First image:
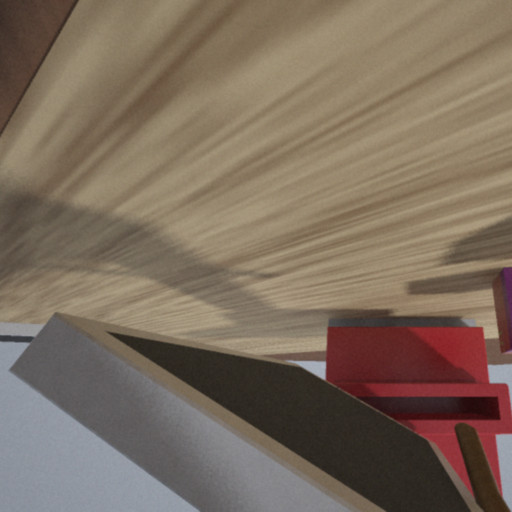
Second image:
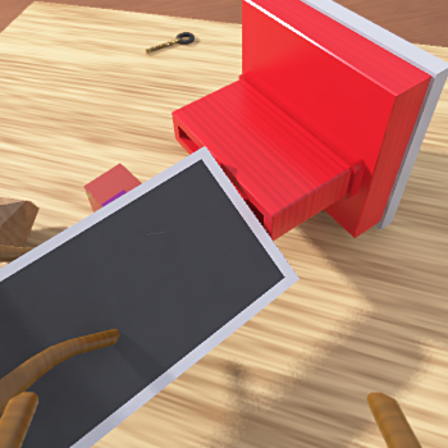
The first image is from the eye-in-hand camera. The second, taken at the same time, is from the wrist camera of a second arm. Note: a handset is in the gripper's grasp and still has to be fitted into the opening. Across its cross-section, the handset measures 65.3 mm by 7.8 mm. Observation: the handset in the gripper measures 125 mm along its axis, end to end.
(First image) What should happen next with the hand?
Swing the handset's back end 4 degrees right, pivoting on its tip. Roll it 27 degrees counterclockwise, as seen from its back end. Move the handset 26.1 mm right and 0.7 mm up in the image. Then guide it straight in.
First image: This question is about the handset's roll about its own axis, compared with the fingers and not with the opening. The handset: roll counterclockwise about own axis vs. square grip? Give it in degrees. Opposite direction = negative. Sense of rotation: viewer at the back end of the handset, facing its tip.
-27
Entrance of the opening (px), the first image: (420, 408)
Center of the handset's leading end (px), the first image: (357, 410)
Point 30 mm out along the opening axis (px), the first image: (432, 413)
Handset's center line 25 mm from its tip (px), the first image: (351, 415)
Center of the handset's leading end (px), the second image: (248, 212)
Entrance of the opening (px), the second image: (217, 172)
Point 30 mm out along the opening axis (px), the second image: (159, 203)
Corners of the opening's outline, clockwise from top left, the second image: (177, 124), (263, 215), (263, 228), (179, 137)
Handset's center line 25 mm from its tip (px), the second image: (200, 245)
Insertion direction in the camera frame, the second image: [0.84, -0.43, 0.33]
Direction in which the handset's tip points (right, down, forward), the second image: [0.80, -0.47, 0.37]
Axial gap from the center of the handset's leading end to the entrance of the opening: 2.3 mm
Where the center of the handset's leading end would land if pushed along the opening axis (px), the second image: (252, 209)
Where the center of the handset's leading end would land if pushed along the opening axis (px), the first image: (358, 410)
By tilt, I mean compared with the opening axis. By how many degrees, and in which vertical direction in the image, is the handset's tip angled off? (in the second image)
3° up
